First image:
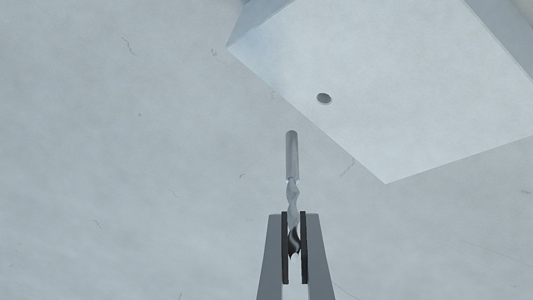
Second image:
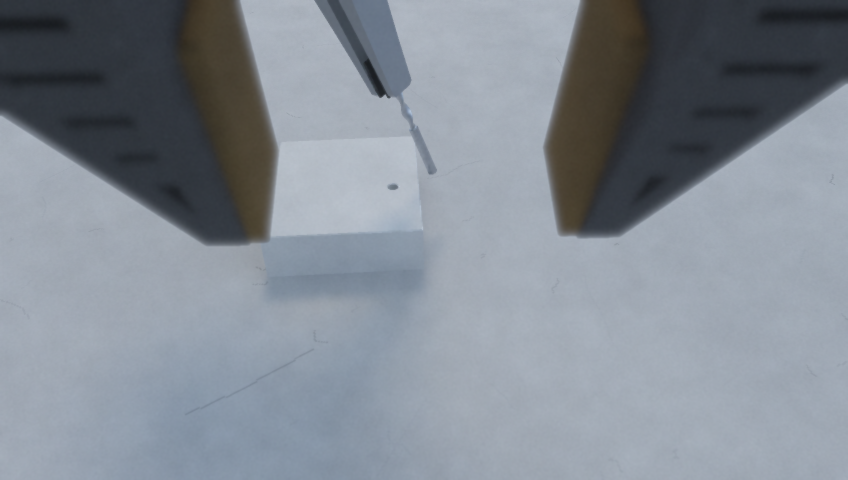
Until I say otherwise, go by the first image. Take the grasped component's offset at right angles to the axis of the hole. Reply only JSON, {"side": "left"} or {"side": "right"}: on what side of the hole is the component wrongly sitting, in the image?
{"side": "left"}
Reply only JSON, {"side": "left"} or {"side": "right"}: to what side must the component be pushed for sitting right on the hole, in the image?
{"side": "right"}
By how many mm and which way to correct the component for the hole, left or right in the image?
6.2 mm right
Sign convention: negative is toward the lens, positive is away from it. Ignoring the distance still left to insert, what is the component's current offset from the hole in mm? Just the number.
16.6
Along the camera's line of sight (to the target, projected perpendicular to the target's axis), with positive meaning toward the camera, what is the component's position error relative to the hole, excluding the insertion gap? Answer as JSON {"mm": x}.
{"mm": -16.6}
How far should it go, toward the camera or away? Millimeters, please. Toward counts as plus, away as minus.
+16.6 mm
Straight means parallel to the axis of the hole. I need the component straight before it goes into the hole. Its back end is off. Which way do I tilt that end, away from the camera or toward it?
Away from the camera.
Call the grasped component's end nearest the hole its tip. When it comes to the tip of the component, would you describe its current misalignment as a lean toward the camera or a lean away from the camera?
Away
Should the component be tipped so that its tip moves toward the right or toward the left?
Its tip should move toward the right.
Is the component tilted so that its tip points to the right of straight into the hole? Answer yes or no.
no
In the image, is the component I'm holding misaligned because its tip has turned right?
No
